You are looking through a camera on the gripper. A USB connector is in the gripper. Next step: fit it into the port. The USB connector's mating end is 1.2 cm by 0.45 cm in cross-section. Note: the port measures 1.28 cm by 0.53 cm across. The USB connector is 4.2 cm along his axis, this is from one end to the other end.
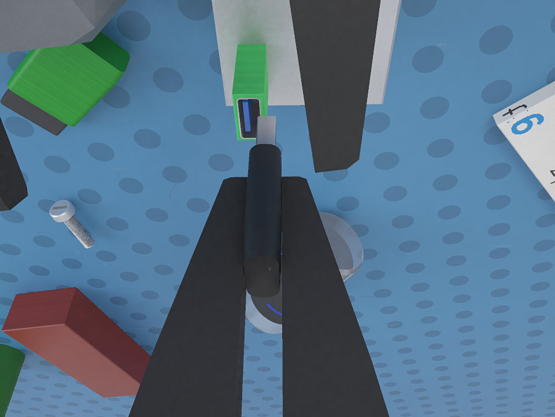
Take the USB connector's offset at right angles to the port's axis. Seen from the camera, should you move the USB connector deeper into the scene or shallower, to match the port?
Shallower
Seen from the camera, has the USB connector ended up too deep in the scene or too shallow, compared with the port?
Too deep
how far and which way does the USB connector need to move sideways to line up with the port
5 mm left
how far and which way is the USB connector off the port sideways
5 mm right
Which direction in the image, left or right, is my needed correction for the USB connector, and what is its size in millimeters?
Left, 5 mm
